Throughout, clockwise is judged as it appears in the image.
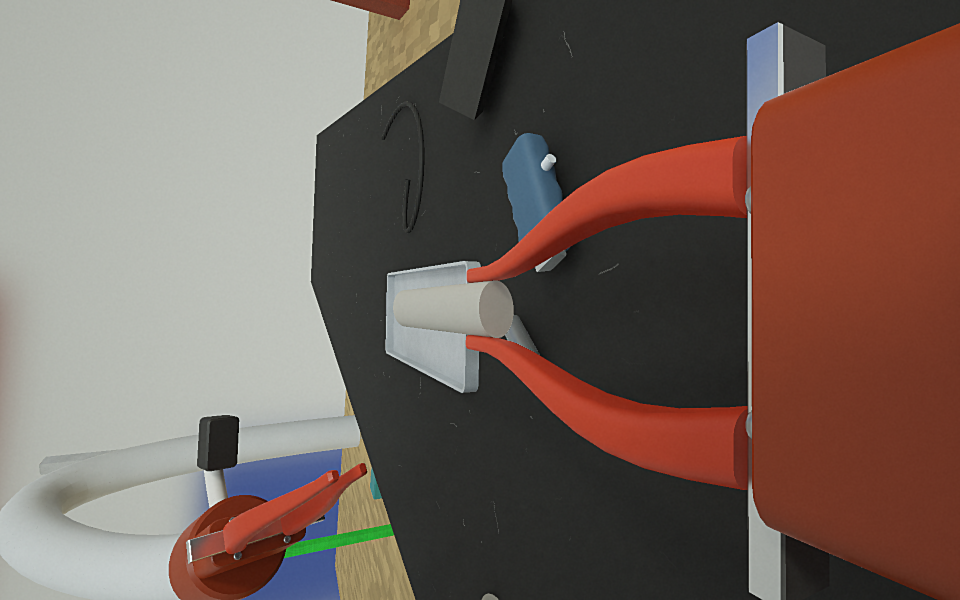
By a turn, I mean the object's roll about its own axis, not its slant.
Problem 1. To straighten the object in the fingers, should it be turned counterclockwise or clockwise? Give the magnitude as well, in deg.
4.5° clockwise

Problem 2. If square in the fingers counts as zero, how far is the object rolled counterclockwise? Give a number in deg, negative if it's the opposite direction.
+4.5
